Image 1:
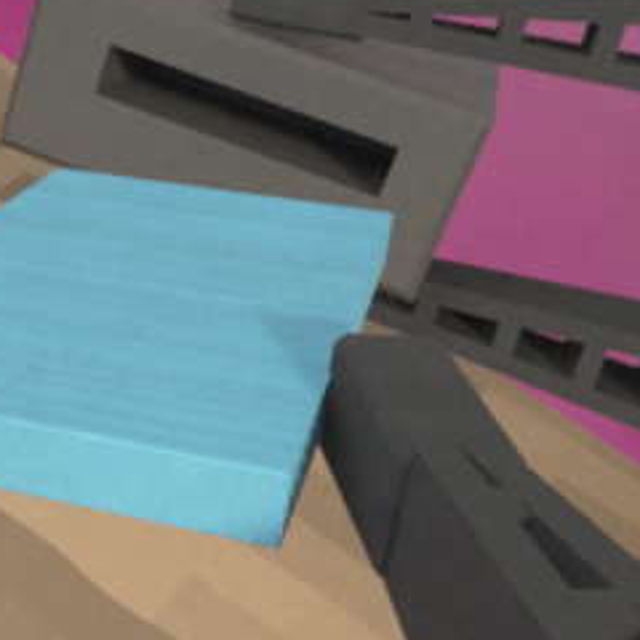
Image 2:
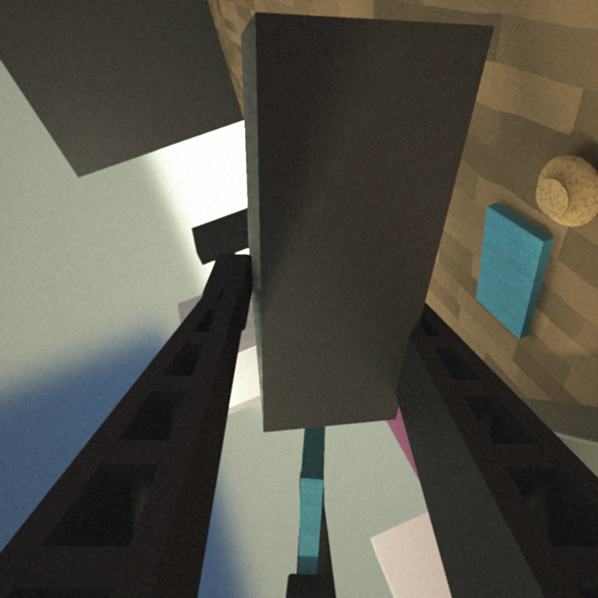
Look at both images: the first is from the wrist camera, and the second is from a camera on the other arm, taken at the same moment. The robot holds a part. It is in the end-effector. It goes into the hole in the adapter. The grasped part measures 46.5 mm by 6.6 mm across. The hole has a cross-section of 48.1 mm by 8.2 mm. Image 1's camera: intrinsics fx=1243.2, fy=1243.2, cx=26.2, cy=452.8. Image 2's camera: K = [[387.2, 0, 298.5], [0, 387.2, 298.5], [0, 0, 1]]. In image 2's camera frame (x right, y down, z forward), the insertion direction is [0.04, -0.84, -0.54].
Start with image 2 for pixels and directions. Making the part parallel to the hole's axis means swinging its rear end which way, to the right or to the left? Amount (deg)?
1° left
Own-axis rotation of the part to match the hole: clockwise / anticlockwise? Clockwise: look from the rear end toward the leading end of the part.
Clockwise
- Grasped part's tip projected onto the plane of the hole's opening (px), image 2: [321, 344]
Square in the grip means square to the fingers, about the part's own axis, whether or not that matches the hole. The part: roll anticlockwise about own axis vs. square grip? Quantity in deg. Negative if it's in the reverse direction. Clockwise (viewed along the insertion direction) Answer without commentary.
0
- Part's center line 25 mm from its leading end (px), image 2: [313, 460]
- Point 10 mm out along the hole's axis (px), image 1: [229, 130]
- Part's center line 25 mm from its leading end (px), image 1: [173, 262]
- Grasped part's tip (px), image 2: [315, 414]
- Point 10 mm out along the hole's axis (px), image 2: [295, 360]
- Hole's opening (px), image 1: [242, 120]
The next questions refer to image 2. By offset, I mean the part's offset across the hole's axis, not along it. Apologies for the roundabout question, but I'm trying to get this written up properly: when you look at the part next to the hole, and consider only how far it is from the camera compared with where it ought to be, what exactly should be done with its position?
Move it farther from the camera
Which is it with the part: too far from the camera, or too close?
Too close to the camera, 3.3 mm.
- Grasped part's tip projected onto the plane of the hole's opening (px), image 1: [255, 172]
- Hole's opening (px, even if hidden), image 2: [296, 335]
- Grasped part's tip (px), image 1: [217, 213]
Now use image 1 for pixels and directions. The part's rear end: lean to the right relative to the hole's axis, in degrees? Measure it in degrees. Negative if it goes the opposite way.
0
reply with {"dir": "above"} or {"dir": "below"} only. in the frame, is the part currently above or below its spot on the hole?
{"dir": "below"}
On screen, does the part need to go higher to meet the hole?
Yes
